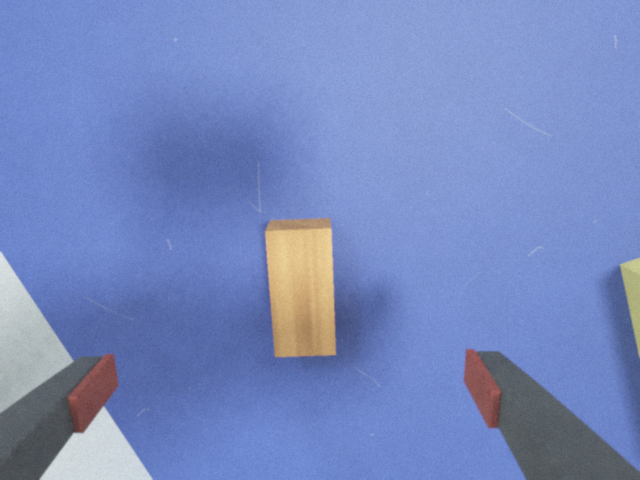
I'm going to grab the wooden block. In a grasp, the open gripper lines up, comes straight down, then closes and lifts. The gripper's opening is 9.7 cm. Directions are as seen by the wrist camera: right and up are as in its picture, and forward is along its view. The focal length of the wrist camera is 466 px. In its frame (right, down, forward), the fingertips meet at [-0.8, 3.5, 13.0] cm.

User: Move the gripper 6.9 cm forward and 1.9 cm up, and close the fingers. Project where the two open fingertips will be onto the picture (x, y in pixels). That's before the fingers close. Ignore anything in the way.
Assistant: [186, 279] and [413, 275]

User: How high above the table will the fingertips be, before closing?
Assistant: 0.8 cm

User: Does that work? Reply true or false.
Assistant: true
